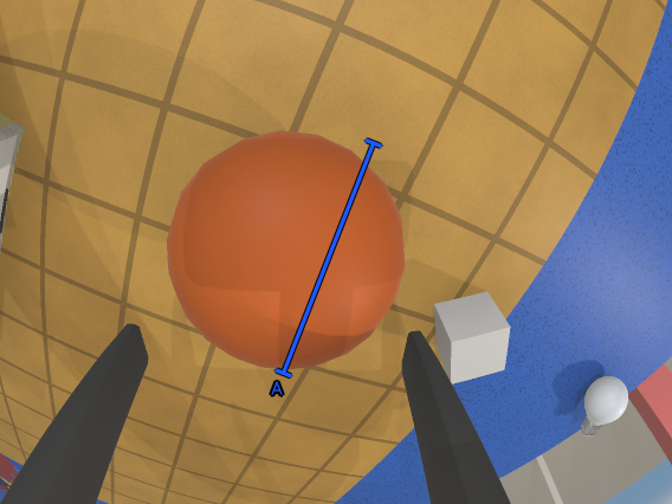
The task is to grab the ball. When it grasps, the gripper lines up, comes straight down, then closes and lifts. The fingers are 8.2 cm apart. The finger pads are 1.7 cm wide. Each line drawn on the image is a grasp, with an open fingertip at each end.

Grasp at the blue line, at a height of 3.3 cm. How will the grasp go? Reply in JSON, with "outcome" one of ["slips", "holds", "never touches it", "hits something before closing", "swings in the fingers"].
{"outcome": "holds"}
